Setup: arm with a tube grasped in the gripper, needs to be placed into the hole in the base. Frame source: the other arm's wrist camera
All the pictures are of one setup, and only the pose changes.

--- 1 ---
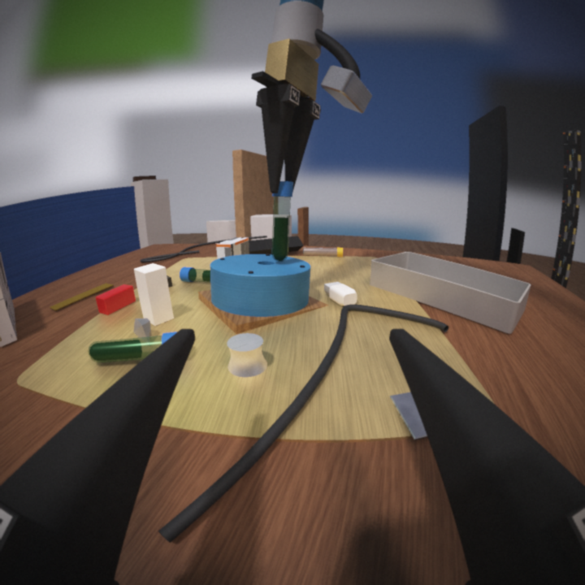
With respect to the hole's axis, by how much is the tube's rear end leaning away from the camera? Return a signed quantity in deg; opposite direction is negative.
0

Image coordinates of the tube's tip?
x=279, y=261

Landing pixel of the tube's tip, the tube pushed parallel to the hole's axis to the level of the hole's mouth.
x=279, y=263

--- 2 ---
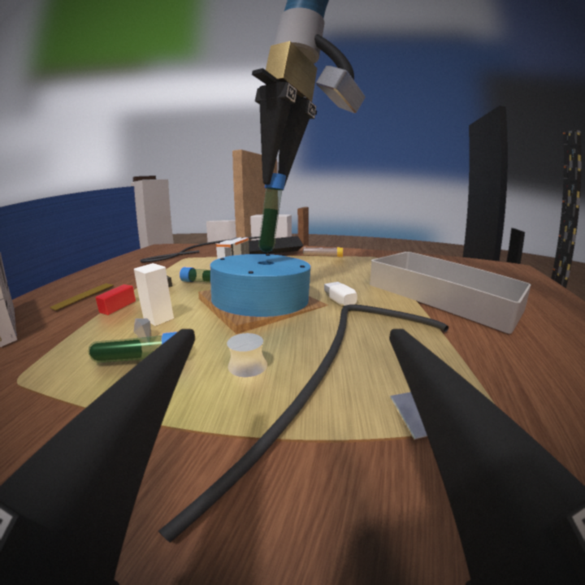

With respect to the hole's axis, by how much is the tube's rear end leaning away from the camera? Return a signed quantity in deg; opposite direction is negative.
4

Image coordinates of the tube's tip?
x=265, y=252

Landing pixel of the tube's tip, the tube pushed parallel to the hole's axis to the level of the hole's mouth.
x=265, y=262

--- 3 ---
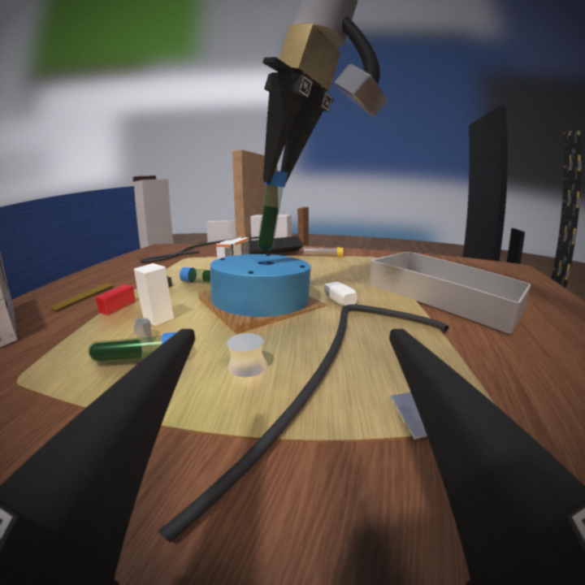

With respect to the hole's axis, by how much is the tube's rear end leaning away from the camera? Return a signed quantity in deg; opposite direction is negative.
-4

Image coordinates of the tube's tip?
x=264, y=250

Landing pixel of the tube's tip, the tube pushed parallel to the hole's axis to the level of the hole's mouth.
x=264, y=263
